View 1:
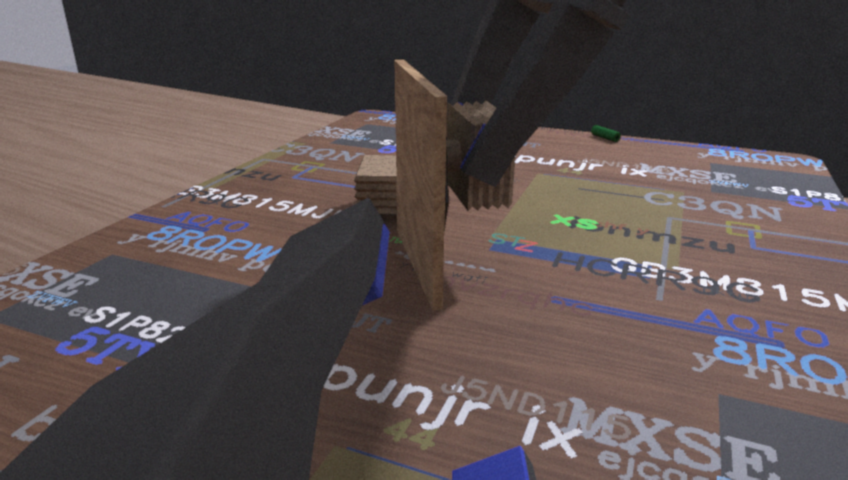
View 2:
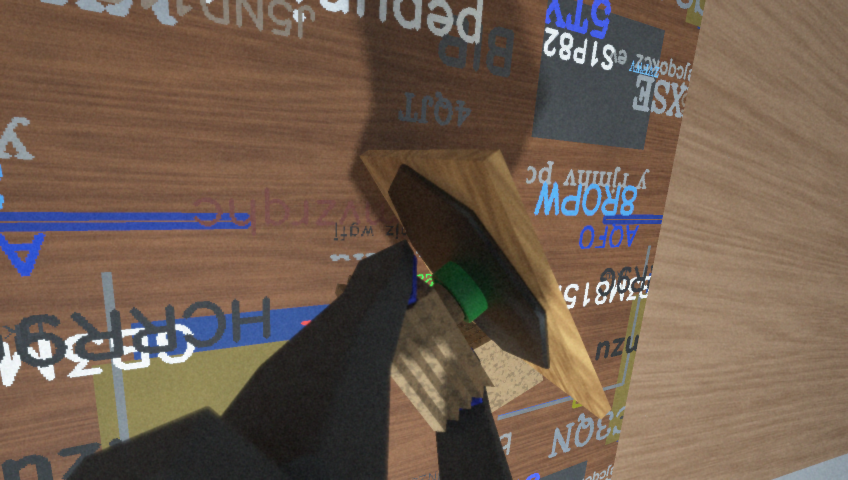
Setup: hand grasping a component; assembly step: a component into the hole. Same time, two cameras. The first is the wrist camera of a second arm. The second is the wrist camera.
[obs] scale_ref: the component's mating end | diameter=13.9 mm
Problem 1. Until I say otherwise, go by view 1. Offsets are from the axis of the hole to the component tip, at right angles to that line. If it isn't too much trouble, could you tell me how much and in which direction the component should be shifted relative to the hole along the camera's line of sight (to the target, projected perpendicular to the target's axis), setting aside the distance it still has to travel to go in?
2.3 mm away from the camera
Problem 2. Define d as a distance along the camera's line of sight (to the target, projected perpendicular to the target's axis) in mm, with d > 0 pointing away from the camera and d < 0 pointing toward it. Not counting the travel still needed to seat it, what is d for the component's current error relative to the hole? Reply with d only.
-2.3
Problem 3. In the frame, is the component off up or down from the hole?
up
